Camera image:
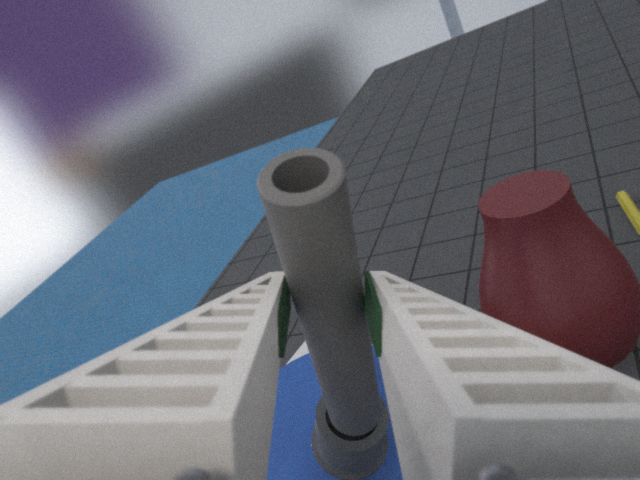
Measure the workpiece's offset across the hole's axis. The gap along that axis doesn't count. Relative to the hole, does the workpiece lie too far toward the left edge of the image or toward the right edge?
It lies too far toward the right edge.
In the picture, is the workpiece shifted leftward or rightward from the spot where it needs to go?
It's shifted rightward.
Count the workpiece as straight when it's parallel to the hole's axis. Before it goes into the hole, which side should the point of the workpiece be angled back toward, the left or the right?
It should be angled back toward the left.
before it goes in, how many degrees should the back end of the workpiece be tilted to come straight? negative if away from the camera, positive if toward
-1.8°
